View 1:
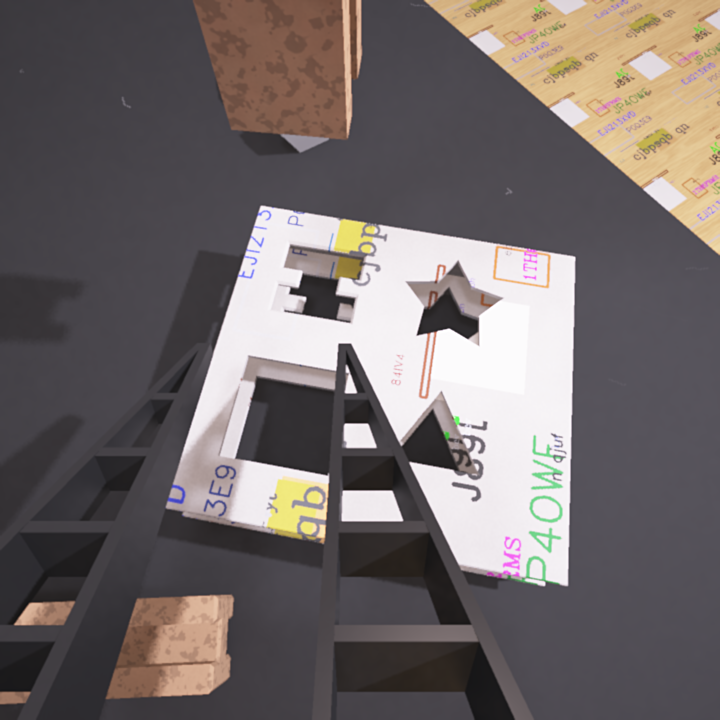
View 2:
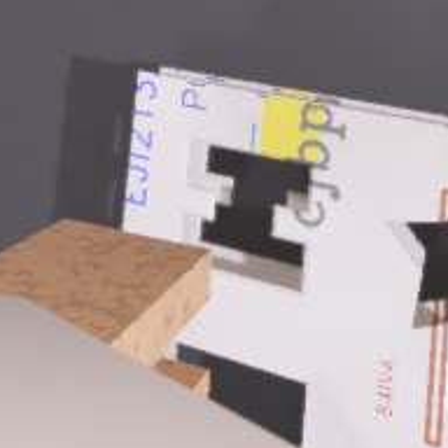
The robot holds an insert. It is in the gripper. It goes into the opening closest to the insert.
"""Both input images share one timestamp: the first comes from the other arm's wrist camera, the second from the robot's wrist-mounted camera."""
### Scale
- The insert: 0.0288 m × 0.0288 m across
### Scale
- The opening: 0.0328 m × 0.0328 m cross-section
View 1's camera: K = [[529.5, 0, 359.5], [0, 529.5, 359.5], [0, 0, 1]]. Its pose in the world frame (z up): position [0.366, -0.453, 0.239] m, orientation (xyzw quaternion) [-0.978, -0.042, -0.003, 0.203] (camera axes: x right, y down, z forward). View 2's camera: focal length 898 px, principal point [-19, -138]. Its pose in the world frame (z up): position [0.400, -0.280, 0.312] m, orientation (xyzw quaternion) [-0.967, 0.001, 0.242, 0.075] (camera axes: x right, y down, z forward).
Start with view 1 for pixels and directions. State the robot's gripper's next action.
Twist the insert 4° clockwise, as seen from its tail end. Then push it straight in.
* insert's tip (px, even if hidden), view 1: [299, 95]
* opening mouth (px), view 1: [318, 280]
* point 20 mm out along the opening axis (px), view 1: [316, 252]
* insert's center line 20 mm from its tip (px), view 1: [288, 19]
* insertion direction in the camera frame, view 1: [-0.02, 0.40, 0.92]
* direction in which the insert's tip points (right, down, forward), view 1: [0.01, 0.37, 0.93]
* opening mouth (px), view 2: [242, 213]
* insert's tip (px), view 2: [134, 312]
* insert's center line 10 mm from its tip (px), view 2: [114, 329]
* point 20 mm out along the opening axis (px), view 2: [225, 229]
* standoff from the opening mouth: 90.0 mm
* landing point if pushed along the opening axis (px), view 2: [239, 215]
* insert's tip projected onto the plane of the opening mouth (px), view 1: [317, 281]
